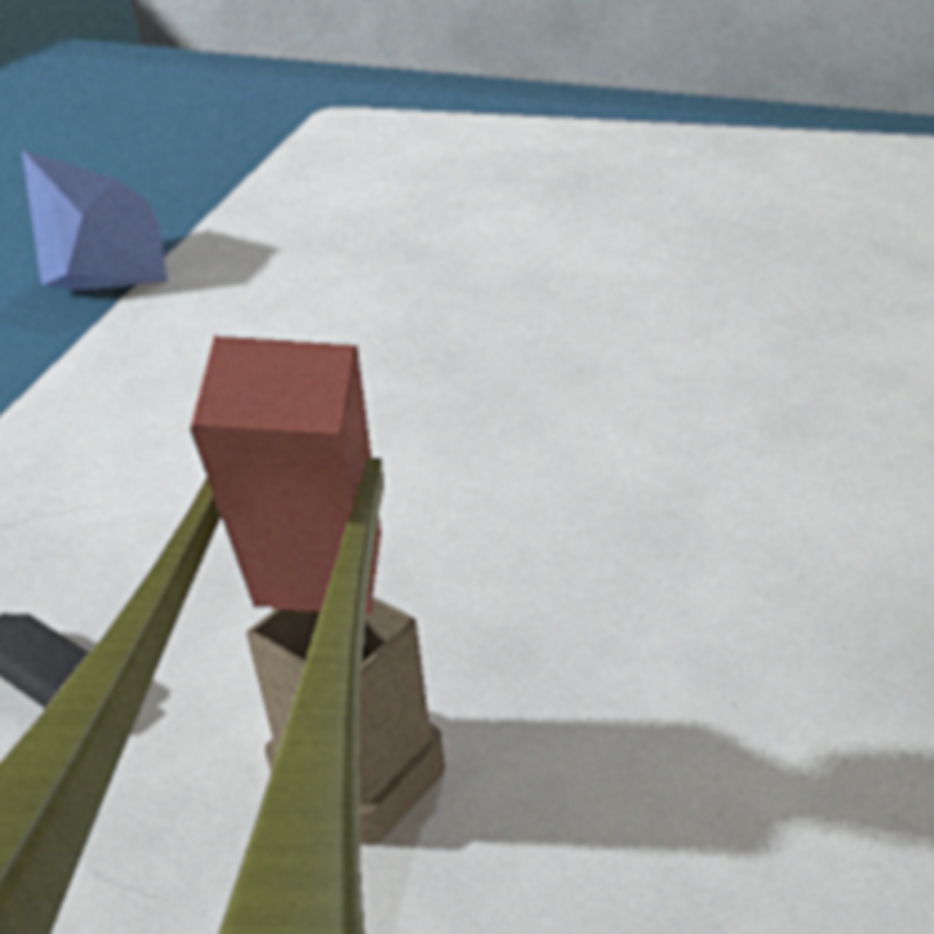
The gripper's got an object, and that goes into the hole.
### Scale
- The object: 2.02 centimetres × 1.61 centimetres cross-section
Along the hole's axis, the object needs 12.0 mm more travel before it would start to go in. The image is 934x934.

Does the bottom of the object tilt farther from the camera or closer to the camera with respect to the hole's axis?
Farther
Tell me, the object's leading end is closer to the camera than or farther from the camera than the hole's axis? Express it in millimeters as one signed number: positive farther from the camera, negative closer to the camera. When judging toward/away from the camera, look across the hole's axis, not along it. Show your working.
Bottom at (319, 570), hole at (331, 625)
Gap along the axis ≈ 12.0 mm
Pushed straight in, it lands at (328, 619)
Its miss has a component of 6.7 px farther from the camera
Scale that way ≈ 3.79 px/mm
Offset = 6.7 / 3.79 = 1.8 mm
Answer: 1.8
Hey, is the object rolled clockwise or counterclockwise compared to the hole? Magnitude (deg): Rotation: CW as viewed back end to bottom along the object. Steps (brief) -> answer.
Across its bottom, its midline runs from (264, 567) to (374, 573)
Matched to the hole, that would run from (278, 541) to (361, 600)
So it's rolled about 34° counterclockwise
Answer: Counterclockwise, 34 degrees
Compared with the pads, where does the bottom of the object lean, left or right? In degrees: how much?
Left, 4 degrees
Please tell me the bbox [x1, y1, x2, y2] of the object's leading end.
[256, 530, 379, 612]
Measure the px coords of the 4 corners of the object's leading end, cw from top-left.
(271, 530), (379, 536), (368, 612), (256, 606)
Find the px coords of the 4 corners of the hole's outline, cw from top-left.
(252, 631), (322, 574), (410, 620), (341, 682)
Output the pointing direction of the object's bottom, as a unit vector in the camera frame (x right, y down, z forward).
[-0.07, 0.56, 0.83]
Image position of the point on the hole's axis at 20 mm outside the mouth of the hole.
(315, 542)
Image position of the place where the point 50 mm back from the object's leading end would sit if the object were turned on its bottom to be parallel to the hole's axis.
(272, 323)
